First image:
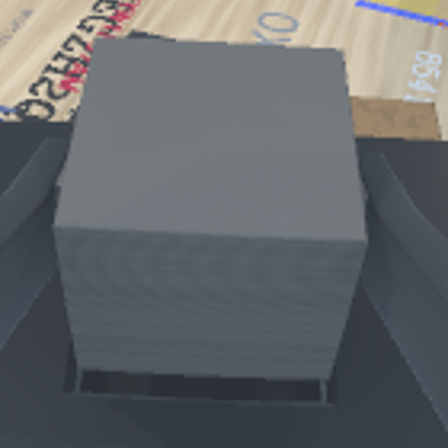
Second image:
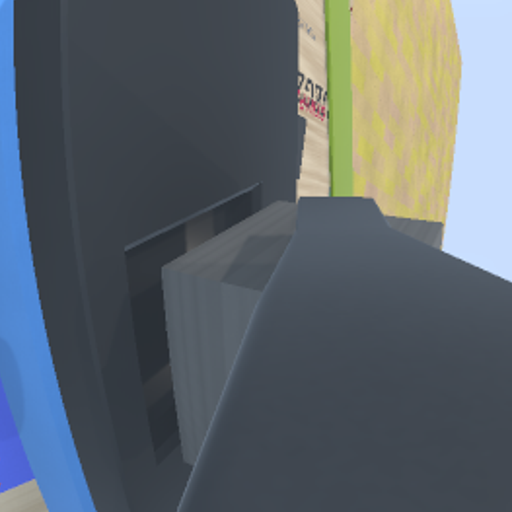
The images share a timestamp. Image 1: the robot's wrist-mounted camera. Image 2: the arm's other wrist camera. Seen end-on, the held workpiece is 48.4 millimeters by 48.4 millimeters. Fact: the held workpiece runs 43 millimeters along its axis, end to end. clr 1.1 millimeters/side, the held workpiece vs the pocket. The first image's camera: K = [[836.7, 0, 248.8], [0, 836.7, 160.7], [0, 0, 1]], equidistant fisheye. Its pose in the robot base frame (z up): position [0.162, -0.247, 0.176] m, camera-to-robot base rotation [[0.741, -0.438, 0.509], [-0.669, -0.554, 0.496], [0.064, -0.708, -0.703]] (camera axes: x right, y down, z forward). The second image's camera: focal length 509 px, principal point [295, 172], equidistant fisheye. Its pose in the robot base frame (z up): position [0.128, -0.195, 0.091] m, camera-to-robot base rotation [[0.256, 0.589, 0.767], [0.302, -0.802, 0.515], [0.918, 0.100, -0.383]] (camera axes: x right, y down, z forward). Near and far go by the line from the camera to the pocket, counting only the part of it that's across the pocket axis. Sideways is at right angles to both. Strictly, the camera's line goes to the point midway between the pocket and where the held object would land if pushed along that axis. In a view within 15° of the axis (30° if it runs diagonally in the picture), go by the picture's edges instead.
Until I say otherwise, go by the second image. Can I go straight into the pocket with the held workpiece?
Yes. It's lined up and straight, so push it straight in.
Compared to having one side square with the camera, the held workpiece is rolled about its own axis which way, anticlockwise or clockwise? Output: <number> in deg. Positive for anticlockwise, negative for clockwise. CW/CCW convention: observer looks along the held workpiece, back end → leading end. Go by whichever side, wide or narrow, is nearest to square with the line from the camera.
34
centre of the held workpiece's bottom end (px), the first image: [207, 276]
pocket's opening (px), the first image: [204, 291]
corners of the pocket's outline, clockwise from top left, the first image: [101, 199], [315, 208], [328, 397], [73, 386]
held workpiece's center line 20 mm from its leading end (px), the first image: [210, 213]
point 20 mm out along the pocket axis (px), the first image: [207, 231]
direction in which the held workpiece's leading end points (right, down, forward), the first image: [-0.07, 0.70, 0.71]
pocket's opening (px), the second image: [211, 316]
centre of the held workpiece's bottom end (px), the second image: [231, 324]
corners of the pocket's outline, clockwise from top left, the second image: [132, 253], [258, 190], [260, 352], [161, 455]
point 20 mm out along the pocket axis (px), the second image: [287, 335]
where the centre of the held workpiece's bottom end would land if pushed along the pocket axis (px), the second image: [210, 319]
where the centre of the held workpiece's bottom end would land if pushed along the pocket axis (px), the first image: [206, 293]
